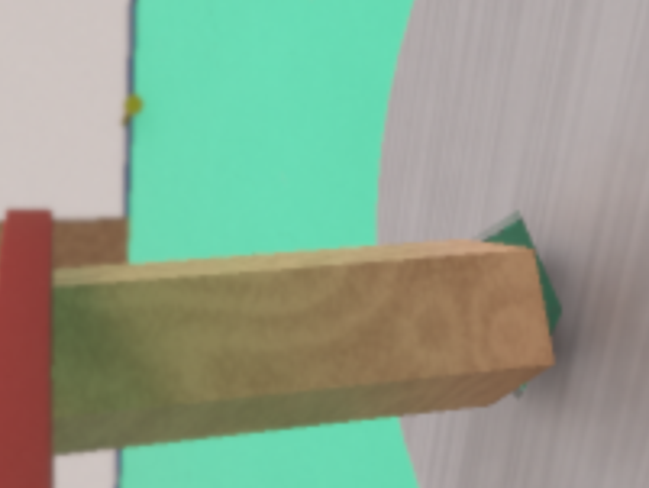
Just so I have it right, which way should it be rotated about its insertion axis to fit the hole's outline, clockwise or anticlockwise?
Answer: Anticlockwise

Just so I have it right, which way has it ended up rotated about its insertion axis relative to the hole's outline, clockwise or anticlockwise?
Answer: Clockwise

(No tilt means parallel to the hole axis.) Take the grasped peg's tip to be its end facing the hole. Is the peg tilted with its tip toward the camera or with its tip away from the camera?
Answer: It's tilted 5.5° with its tip away from the camera.

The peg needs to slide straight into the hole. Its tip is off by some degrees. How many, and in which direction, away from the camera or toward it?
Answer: 5.5 degrees, away from the camera.

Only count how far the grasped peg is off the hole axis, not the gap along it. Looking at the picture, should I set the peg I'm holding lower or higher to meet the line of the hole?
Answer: higher

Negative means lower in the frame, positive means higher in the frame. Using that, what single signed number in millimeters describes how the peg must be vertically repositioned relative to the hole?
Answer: +1.7 mm

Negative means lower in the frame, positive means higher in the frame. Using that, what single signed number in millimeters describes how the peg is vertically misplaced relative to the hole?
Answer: -1.7 mm

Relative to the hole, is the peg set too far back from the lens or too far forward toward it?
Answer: Too far forward toward the lens, 4.5 mm.

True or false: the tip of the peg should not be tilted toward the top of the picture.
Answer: True

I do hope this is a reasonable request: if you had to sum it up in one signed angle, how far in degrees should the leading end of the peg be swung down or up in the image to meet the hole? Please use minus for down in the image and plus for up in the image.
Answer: -2.4°

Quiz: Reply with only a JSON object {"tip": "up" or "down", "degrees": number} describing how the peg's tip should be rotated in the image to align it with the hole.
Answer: {"tip": "down", "degrees": 2.4}
